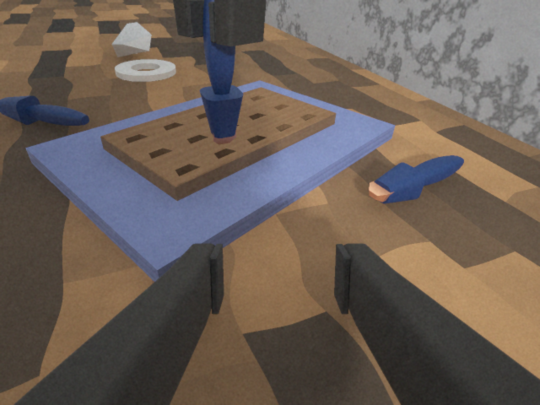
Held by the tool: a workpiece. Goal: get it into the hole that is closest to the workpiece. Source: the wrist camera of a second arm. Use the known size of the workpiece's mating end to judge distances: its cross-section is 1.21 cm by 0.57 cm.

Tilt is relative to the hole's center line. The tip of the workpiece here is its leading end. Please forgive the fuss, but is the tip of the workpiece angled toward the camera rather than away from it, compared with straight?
No
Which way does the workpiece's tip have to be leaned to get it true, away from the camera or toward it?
Toward
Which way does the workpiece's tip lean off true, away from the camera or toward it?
Away
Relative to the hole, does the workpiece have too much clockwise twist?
Yes.
